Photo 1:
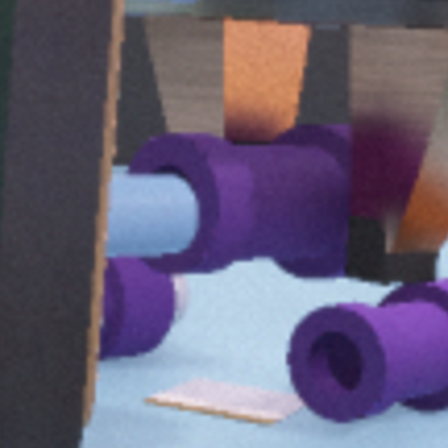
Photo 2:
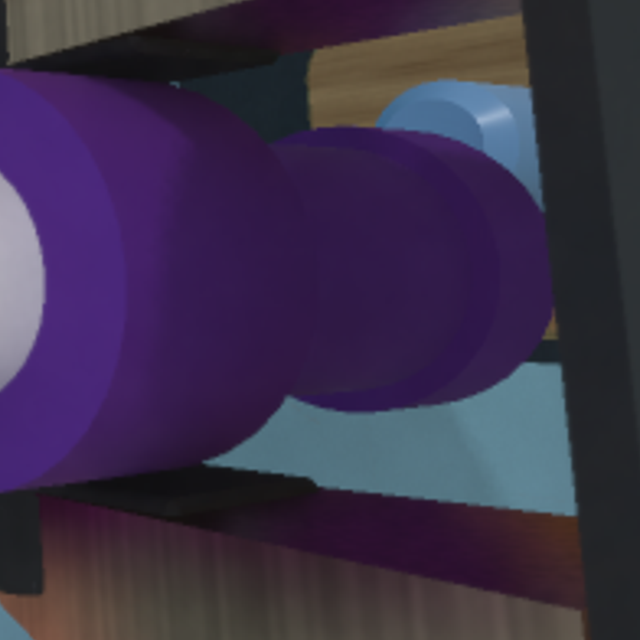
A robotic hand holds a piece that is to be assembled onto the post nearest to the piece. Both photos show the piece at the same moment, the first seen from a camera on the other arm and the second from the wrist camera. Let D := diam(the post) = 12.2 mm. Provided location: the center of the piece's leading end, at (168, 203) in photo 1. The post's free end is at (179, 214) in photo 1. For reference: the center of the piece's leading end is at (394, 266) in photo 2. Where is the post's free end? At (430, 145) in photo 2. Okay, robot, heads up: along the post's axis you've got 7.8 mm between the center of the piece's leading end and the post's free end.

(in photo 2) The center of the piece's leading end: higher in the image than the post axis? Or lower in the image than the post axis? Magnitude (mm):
Lower, 10.8 mm
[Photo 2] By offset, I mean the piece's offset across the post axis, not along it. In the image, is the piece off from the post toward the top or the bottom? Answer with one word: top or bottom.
bottom
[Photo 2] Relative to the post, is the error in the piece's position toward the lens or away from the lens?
Toward the lens
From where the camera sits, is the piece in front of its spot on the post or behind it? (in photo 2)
in front
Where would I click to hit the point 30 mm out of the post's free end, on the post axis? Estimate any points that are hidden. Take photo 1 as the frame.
(305, 211)
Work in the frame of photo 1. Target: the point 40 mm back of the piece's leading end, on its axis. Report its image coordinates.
(327, 201)
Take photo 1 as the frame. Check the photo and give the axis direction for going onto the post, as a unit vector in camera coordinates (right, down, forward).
[-0.76, -0.02, -0.64]
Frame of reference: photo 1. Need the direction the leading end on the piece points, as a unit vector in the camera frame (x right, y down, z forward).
[-0.77, -0.02, -0.64]
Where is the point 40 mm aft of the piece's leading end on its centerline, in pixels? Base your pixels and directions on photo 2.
(72, 273)
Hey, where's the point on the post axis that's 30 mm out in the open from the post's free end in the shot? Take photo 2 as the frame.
(217, 134)
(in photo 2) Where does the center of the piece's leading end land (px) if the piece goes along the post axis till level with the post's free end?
(445, 265)
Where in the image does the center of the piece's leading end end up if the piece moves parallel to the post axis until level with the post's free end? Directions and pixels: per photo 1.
(133, 204)
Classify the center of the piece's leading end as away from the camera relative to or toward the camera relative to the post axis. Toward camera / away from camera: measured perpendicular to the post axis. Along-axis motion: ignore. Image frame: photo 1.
Away
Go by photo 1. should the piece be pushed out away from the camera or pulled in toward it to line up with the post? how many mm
pulled in toward the camera, 10.7 mm
